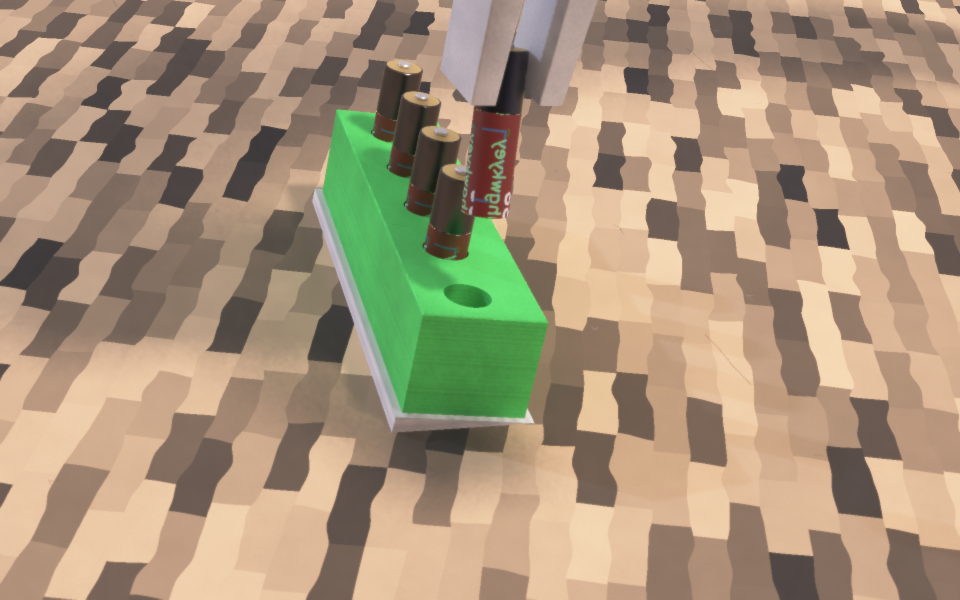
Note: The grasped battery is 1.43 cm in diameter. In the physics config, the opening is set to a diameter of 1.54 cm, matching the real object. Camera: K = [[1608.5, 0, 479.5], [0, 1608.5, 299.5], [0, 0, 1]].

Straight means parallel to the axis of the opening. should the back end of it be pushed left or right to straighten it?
right
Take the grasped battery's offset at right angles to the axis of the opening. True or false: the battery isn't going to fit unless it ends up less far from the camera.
False
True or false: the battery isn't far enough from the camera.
True
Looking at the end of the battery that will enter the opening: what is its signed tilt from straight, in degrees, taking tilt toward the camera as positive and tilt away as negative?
12°
